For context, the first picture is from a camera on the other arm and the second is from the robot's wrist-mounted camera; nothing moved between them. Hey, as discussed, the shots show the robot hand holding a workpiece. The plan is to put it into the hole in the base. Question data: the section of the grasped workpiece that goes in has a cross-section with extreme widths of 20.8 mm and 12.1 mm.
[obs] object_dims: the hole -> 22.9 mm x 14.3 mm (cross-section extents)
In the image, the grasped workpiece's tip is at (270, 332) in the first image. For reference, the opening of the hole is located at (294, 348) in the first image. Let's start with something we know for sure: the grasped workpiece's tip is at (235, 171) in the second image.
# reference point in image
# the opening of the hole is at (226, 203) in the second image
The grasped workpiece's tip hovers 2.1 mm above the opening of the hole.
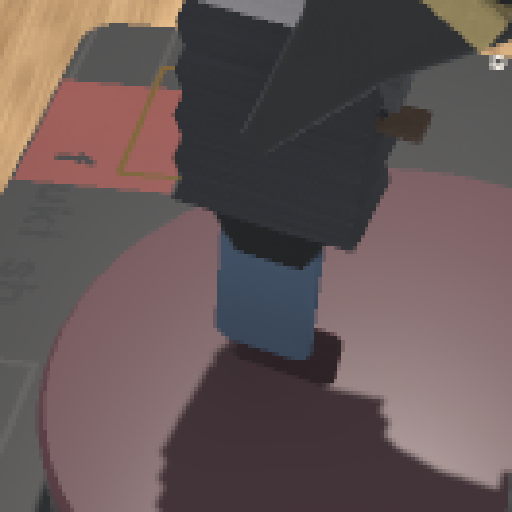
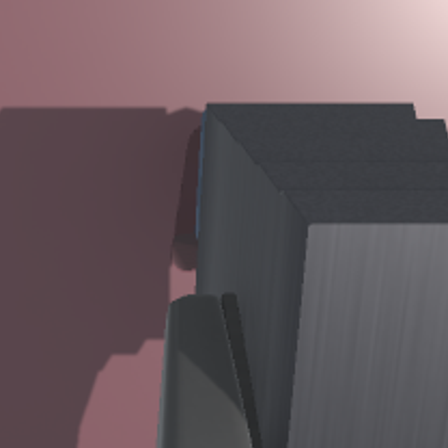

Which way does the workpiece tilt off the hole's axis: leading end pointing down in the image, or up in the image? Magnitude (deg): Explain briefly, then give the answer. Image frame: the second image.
Leading end at (235, 171)
50 mm back along its center line: (324, 288)
If it were straight, that would be at (321, 244)
The difference has a component of 43.9 px down in the image
At about 9.1 px/mm, that's 43.9 / 9.1 = 4.8 mm
Its tail end leans asin(4.8 / 50) = 6° that way, so its leading end points up in the image
Final answer: Up, 6°
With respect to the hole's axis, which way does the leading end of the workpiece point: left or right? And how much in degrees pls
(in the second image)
Left, 1°
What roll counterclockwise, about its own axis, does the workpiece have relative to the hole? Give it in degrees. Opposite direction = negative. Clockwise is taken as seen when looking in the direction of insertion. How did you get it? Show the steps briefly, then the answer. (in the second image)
Across its leading end, its midline runs from (200, 171) to (270, 171)
Matched to the hole, that would run from (201, 167) to (269, 175)
So it's rolled about 7° counterclockwise
Final answer: 7
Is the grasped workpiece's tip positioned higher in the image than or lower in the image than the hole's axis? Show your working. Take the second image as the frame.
Leading end at (235, 171), hole at (226, 203)
Gap along the axis ≈ 2.1 mm
Pushed straight in, it lands at (233, 169)
Its miss has a component of 34.3 px up in the image
Scale that way ≈ 6.39 px/mm
Offset = 34.3 / 6.39 = 5.4 mm
Final answer: Higher
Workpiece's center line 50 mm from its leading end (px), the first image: (288, 135)
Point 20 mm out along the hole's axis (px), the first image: (292, 274)
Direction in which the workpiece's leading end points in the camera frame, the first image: [-0.12, 0.72, 0.69]
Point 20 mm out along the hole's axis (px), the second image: (251, 230)
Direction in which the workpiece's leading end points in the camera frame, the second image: [0.00, -0.33, 0.94]
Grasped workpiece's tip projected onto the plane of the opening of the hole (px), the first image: (270, 339)
